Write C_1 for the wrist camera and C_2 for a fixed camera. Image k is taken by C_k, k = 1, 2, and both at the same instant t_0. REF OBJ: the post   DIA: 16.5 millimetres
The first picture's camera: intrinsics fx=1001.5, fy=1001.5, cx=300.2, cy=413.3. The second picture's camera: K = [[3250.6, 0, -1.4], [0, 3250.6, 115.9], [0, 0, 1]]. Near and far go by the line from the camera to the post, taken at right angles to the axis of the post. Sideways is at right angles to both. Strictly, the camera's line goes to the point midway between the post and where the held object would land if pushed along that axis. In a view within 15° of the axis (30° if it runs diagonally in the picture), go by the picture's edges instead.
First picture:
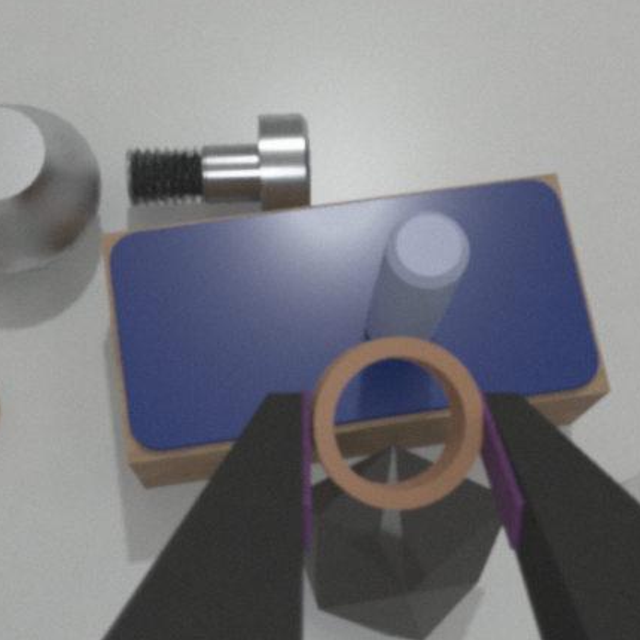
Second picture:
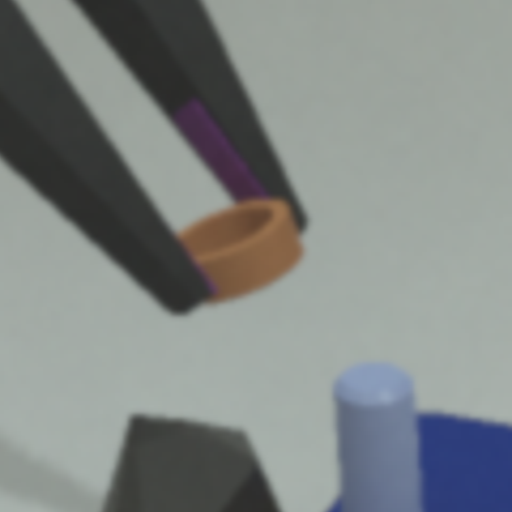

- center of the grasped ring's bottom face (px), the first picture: (388, 420)
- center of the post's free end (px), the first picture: (429, 245)
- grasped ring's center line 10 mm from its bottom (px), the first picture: (399, 423)
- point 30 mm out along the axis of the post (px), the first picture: (456, 170)
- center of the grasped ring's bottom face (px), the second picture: (241, 273)
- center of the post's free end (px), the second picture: (373, 376)
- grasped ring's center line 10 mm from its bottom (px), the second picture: (224, 231)
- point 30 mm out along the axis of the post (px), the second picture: (364, 245)
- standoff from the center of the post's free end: 10.4 mm
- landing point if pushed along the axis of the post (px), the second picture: (244, 317)
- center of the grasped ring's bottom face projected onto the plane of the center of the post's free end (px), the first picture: (382, 434)

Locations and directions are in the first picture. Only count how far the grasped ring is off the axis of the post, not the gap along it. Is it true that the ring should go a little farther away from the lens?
Yes

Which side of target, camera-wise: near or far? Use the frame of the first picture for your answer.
Near.

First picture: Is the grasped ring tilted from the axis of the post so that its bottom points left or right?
left

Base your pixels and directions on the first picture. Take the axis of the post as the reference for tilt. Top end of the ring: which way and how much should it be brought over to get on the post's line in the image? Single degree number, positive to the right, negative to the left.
-10°

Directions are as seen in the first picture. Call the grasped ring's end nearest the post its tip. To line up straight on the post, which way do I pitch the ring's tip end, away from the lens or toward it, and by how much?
Toward the lens, 14°
